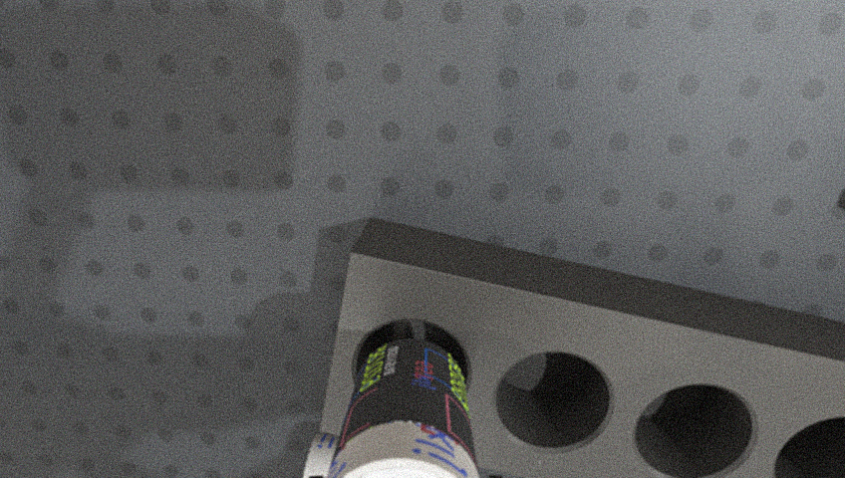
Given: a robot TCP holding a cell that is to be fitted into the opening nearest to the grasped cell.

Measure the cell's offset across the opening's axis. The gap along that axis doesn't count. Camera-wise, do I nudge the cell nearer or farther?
nearer
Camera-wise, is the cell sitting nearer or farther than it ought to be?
farther
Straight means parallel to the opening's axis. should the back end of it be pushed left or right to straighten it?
left
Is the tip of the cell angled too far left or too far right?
Too far left
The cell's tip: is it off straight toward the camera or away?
Away, by 9°.
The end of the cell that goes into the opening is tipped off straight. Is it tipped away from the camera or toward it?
away
